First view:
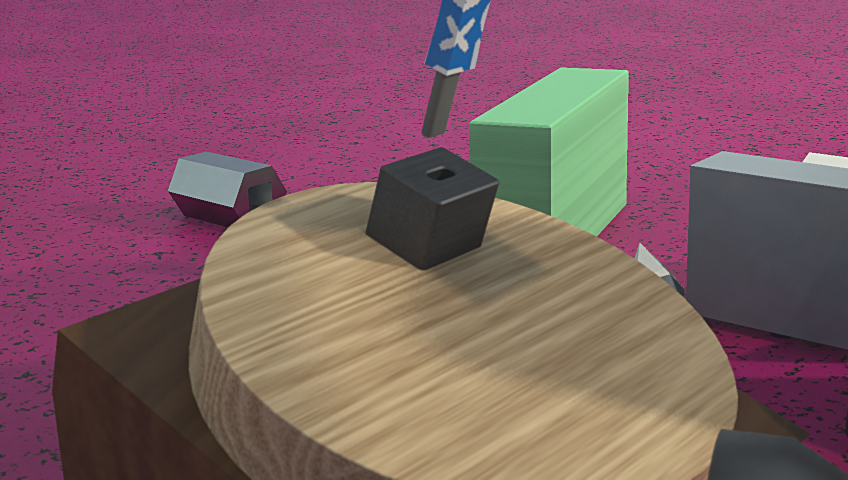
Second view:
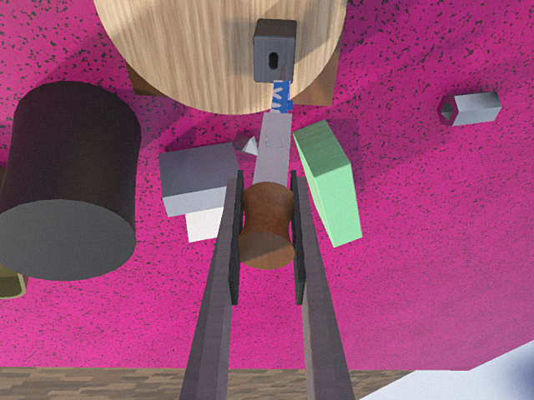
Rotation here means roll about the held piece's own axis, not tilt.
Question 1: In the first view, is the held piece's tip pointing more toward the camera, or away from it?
away

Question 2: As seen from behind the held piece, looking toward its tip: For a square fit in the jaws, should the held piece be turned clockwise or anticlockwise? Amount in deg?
0°

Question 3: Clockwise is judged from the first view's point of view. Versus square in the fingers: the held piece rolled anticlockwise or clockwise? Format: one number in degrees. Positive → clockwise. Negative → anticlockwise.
0
